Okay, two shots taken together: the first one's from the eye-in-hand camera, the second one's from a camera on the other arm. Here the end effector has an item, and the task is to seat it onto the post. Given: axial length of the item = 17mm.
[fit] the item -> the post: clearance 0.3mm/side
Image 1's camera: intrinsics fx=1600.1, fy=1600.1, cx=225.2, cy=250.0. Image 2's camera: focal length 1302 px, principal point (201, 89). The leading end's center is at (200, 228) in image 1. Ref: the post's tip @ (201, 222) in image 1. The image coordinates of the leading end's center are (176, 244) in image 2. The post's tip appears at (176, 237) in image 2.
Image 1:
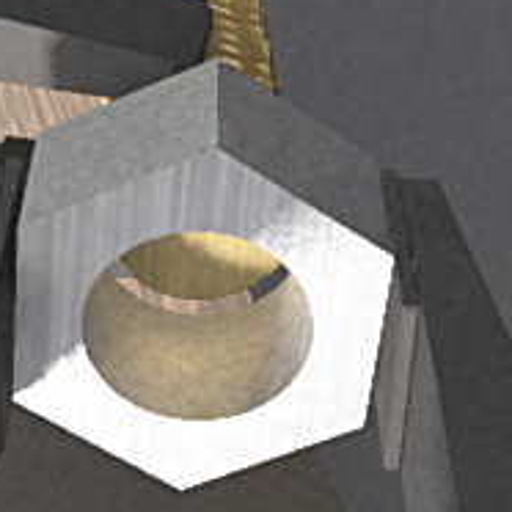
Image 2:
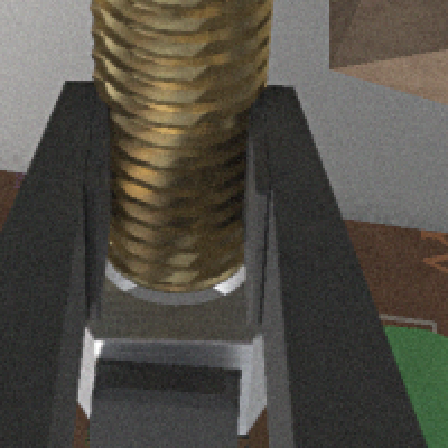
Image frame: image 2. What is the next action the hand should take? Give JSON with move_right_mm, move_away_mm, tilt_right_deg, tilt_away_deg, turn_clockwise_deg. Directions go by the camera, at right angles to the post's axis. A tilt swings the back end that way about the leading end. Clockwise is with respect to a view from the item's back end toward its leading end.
{"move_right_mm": 0.0, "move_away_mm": 0.2, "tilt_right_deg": 0, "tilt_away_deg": 3, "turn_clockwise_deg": 0}

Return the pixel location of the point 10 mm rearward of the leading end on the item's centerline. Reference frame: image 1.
(198, 286)

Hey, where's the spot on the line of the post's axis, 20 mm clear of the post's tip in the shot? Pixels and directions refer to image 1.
(211, 343)

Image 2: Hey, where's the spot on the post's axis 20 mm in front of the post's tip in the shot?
(174, 336)

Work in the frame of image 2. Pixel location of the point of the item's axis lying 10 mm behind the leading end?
(174, 298)

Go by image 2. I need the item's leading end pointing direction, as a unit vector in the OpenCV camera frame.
[0.04, -0.79, -0.62]

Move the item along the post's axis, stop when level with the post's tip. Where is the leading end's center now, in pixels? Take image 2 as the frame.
(176, 238)

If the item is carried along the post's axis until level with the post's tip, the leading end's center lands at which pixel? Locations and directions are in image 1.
(200, 221)
